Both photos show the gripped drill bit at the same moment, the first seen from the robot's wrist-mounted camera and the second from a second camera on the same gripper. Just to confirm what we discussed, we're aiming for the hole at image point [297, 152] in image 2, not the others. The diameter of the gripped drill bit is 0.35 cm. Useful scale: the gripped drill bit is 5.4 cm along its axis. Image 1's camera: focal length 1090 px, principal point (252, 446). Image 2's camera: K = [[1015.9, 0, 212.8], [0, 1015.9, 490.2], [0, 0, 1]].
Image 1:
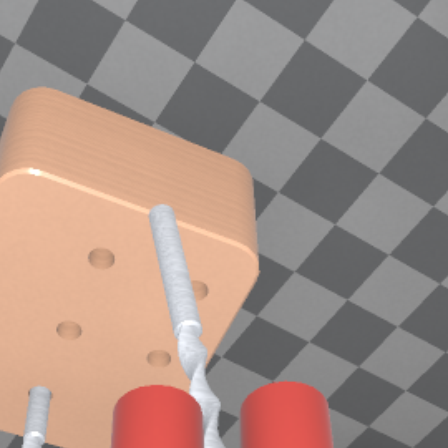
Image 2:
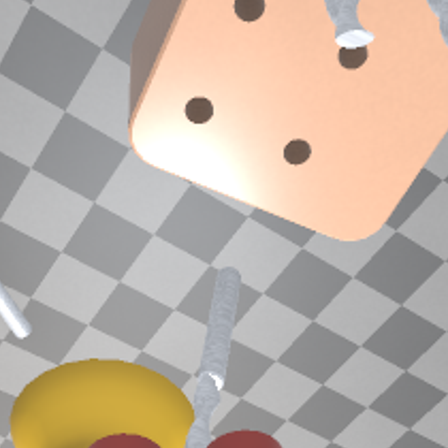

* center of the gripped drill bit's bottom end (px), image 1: (161, 213)
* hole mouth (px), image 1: (101, 258)
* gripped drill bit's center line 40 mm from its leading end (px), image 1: (210, 429)
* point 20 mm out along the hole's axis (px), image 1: (93, 347)
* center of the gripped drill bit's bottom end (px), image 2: (229, 275)
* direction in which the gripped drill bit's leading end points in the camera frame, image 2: [0.11, -0.72, 0.69]
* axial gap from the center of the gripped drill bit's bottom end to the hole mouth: 9.3 mm
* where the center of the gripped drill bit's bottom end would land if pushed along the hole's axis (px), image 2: (226, 238)
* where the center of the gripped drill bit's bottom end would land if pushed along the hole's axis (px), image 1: (162, 175)
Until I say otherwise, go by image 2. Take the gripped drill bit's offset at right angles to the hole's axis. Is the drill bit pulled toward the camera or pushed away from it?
pushed
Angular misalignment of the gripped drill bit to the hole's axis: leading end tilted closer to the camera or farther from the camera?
farther
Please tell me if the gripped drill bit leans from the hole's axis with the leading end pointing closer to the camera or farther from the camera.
farther
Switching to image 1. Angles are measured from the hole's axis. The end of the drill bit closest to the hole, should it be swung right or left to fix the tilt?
It should be swung right.
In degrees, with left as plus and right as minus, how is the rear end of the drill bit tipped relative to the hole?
-8.9°
